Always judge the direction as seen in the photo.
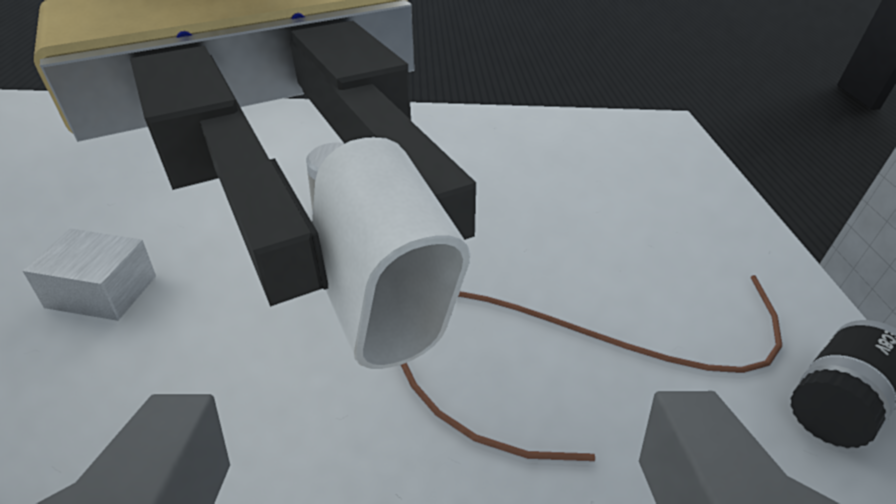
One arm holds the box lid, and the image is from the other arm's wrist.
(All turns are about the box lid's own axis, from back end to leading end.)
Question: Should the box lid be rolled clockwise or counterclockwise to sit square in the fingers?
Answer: counterclockwise

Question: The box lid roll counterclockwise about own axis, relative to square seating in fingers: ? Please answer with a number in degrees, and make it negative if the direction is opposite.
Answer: -10
